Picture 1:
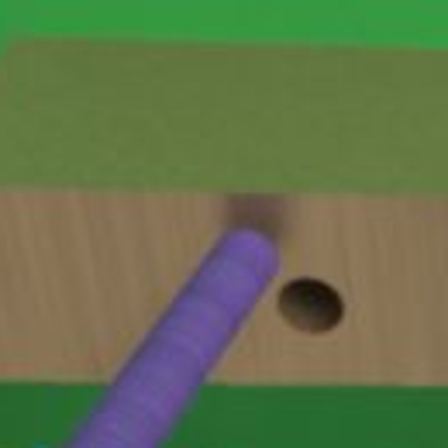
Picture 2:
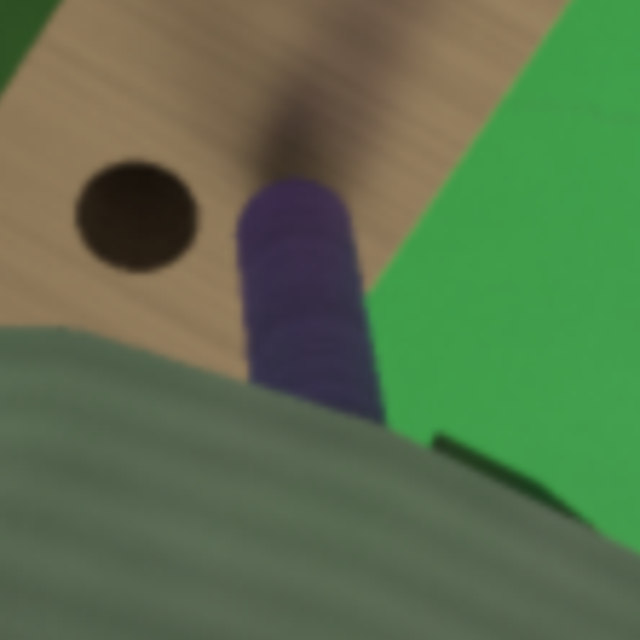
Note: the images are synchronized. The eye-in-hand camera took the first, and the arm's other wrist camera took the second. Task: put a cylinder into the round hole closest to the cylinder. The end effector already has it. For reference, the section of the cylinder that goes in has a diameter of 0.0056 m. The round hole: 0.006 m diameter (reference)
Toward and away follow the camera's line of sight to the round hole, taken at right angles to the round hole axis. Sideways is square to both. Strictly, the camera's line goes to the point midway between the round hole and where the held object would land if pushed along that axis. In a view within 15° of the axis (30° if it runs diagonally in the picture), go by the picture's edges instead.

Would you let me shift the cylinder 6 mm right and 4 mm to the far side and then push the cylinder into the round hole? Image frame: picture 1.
Not yet. Swing the cylinder's back end 8° right and 2° to the far side, pivoting on its leading end. Then make that move, and slide it straight in.
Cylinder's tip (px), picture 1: (248, 256)
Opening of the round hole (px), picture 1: (310, 306)
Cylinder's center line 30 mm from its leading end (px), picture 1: (131, 421)
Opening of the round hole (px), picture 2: (137, 217)
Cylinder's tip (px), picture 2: (293, 230)
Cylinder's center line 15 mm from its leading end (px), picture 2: (314, 381)
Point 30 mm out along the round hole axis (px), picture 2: (49, 578)
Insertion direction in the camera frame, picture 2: [-0.02, -0.32, 0.95]
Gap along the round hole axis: 2 mm
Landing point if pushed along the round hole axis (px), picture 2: (296, 210)
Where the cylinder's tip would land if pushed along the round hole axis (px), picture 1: (252, 244)
